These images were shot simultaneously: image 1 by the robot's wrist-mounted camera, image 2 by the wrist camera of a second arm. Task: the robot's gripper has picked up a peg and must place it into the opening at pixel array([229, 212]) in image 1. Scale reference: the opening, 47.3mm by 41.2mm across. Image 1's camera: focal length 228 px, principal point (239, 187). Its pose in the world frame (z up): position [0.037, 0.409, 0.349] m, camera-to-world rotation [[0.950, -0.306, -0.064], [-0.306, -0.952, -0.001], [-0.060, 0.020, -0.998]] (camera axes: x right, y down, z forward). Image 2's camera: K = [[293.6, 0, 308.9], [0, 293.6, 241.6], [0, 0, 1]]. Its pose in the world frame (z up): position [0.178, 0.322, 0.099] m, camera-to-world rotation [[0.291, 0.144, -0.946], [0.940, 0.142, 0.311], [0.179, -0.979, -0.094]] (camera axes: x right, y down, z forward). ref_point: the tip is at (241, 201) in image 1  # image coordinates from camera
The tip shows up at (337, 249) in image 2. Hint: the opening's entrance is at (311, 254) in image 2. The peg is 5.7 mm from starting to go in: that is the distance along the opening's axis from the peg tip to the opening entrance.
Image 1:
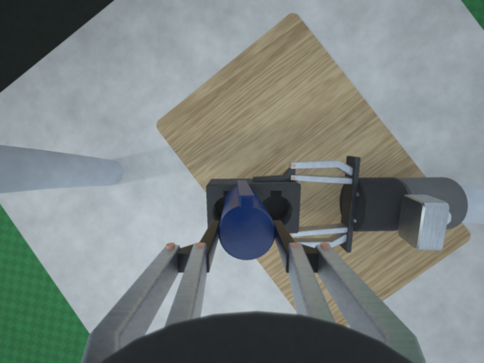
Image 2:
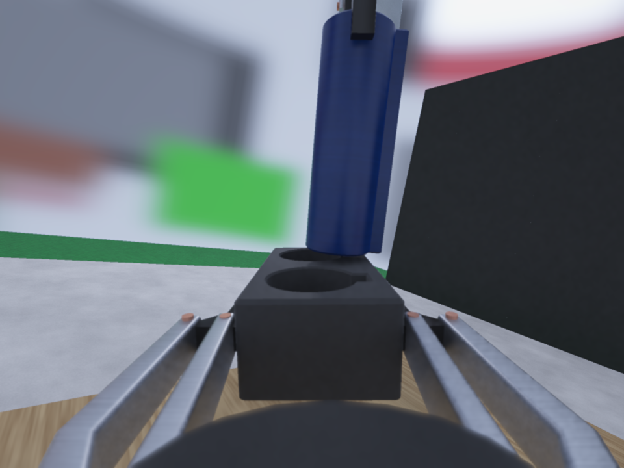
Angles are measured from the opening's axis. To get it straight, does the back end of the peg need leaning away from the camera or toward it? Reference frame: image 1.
Away from the camera

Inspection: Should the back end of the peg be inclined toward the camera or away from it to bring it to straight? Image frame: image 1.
The back end should be inclined 5° away from the camera.

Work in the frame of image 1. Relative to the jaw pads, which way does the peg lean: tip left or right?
Left

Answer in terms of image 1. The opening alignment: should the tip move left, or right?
Left

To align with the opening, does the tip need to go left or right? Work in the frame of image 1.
Left

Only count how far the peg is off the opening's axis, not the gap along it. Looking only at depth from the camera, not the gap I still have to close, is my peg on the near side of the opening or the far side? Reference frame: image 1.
It's on the near side.

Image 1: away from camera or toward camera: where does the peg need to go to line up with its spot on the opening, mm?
away from camera, 16 mm

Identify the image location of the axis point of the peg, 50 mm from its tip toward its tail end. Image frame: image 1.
(243, 210)

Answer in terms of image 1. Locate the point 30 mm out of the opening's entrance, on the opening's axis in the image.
(228, 221)

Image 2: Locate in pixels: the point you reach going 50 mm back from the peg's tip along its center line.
(345, 163)

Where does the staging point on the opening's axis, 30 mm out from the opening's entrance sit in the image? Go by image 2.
(311, 207)

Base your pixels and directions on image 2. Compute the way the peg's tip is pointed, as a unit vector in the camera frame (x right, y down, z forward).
[-0.08, 0.98, 0.17]

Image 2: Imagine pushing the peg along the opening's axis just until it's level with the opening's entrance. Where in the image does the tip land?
(337, 258)

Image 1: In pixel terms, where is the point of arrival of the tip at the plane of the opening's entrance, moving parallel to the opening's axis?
(241, 200)

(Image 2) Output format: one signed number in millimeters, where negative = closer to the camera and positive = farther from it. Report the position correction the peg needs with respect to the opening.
15

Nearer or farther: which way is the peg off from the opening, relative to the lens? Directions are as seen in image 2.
Nearer
